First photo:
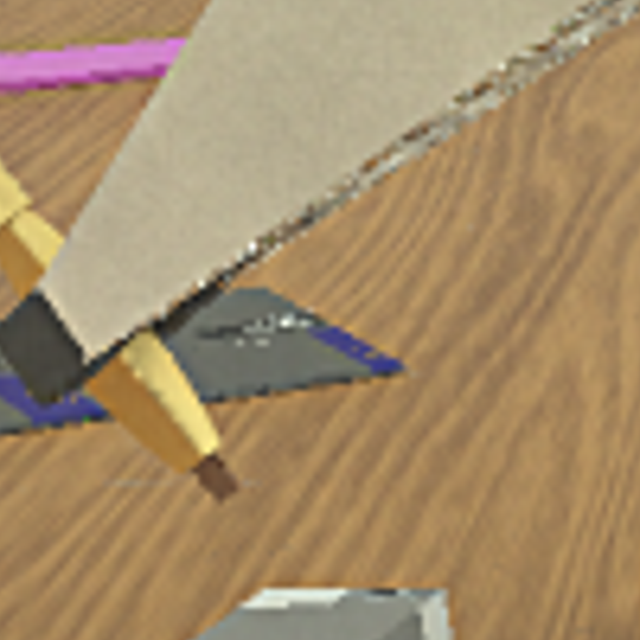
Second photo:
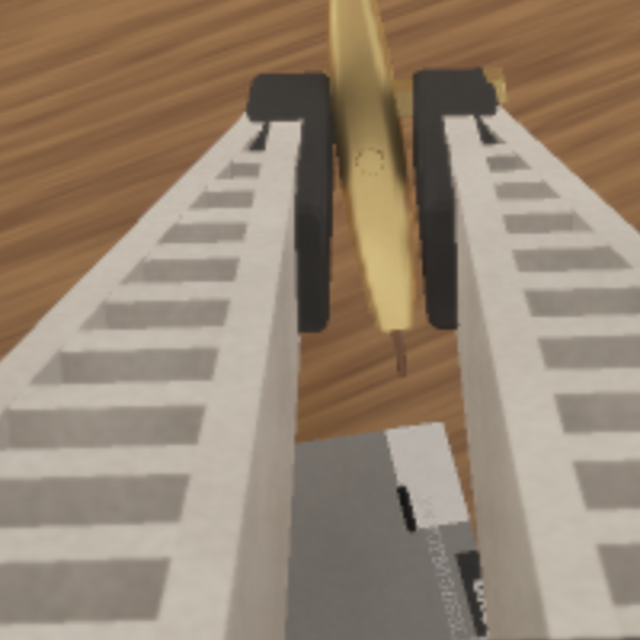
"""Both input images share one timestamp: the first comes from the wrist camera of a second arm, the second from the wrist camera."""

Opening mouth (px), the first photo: (308, 606)
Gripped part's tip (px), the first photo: (231, 495)
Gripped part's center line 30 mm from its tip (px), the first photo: (52, 279)
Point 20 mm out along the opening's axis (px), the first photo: (276, 427)
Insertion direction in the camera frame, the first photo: [0.17, 0.96, 0.21]
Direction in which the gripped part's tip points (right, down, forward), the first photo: [0.64, 0.77, 0.02]
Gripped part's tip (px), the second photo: (402, 366)
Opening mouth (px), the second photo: (407, 508)
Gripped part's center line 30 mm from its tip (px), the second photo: (359, 62)
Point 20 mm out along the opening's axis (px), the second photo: (429, 385)
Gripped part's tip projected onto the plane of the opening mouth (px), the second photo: (389, 443)
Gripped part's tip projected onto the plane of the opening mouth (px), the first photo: (251, 607)
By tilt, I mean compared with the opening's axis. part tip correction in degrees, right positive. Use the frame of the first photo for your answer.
-29
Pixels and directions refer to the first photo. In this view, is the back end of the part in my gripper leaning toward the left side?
Yes
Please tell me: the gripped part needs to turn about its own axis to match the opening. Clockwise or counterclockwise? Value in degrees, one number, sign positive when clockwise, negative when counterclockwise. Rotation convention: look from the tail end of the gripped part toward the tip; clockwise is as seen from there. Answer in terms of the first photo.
-12
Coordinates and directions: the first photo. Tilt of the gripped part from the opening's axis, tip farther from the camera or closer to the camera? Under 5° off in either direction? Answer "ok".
Closer
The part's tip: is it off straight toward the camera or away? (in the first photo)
Toward, by 12°.
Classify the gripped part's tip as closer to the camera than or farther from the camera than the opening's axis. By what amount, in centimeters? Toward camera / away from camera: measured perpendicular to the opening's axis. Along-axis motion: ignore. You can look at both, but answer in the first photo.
Farther, 0.4 cm
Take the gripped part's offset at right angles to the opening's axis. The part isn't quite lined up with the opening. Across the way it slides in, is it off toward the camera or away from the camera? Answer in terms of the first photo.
away
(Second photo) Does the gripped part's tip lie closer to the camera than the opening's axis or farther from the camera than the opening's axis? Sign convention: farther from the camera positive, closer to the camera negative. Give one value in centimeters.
0.6
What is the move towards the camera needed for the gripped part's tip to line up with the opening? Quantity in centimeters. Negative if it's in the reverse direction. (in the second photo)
0.6
